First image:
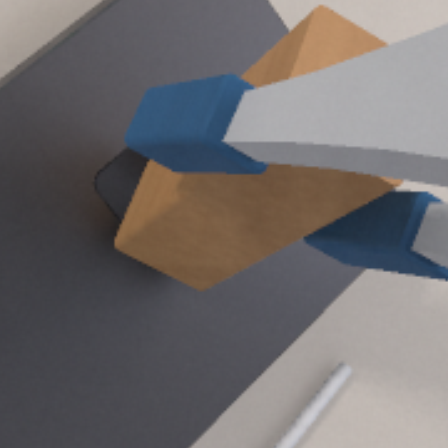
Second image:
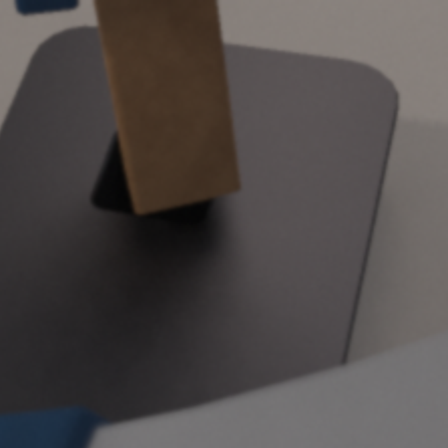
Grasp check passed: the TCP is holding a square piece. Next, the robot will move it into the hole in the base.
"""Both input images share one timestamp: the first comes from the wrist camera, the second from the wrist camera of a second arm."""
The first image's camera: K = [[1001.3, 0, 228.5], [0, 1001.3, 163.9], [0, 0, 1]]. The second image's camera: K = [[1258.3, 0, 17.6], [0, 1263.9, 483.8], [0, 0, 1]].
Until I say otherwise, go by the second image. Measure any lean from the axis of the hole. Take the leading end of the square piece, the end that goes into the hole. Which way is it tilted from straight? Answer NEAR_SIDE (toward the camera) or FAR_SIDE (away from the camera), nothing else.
NEAR_SIDE

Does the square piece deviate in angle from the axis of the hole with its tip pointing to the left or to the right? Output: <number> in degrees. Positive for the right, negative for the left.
10

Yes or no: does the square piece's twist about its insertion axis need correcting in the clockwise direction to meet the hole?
Yes

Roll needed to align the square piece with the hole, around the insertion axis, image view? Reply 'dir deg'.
cw 22

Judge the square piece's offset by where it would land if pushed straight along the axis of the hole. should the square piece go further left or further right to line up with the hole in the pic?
further left

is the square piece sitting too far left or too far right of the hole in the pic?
too far right

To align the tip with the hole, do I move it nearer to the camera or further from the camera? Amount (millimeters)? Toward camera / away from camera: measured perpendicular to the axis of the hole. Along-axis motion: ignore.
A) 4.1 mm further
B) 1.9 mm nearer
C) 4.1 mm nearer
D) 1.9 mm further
A

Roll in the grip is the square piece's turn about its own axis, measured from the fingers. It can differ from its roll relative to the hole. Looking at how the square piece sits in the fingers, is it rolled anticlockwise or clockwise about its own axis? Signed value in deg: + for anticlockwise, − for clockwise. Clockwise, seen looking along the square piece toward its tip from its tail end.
-4

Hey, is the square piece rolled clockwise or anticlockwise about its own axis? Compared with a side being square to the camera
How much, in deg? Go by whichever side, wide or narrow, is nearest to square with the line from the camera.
anticlockwise, 4°
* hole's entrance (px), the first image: [169, 189]
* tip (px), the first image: [177, 224]
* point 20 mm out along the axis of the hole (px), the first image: [223, 190]
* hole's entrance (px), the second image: [159, 174]
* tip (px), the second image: [181, 177]
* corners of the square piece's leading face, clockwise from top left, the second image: [124, 165], [224, 141], [242, 190], [136, 215]
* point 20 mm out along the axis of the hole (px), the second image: [162, 69]
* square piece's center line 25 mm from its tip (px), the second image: [155, 16]
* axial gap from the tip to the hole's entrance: 3.4 mm
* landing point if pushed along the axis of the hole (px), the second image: [180, 193]
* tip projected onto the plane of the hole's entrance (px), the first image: [168, 223]

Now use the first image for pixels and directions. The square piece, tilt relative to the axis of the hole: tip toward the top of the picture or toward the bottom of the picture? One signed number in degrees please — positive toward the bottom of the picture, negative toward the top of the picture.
18

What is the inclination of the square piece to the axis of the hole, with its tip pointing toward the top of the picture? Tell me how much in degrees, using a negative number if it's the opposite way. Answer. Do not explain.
-18
